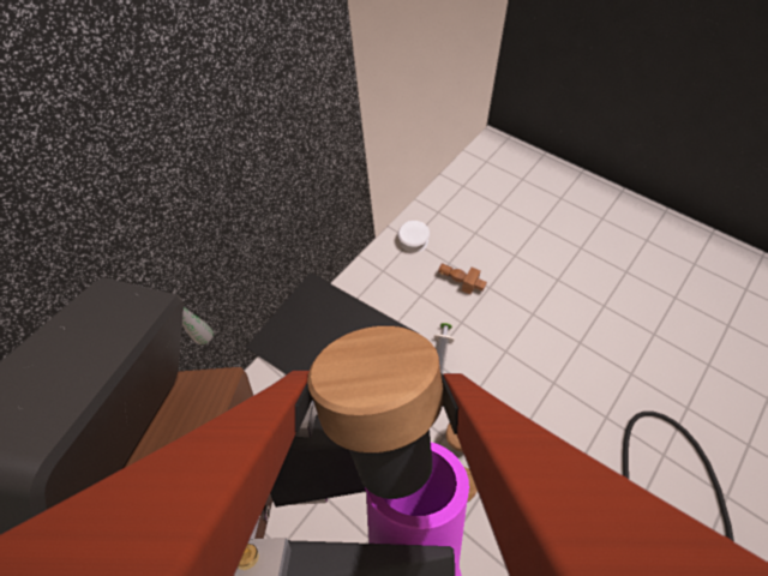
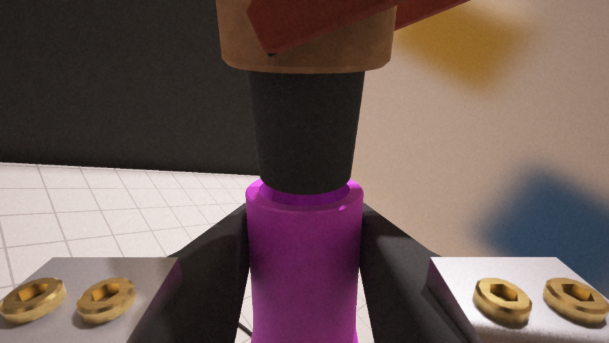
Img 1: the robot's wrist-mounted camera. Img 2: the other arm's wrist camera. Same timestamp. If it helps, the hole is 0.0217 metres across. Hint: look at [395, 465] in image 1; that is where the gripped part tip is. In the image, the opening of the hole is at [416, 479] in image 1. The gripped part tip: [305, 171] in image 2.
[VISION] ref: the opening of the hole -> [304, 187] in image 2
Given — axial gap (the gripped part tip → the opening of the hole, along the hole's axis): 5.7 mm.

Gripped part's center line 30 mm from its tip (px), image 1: [375, 380]
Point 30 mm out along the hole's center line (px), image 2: [304, 53]
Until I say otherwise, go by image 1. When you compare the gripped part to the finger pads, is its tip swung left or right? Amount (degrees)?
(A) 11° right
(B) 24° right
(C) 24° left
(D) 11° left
A
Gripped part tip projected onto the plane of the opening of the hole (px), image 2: [305, 196]
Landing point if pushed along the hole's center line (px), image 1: [395, 479]
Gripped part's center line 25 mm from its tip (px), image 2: [306, 46]
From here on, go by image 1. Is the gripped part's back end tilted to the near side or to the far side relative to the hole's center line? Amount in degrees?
Near side, 1°
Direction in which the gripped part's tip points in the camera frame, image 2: [-0.01, 0.90, 0.44]
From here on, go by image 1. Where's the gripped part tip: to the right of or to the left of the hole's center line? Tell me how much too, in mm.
Left, 5.6 mm
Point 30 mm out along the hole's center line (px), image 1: [419, 395]
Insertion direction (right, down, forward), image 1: [0.01, 0.86, 0.50]
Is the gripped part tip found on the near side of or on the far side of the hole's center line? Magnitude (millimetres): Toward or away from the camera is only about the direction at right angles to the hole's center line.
Near side, 0.5 mm
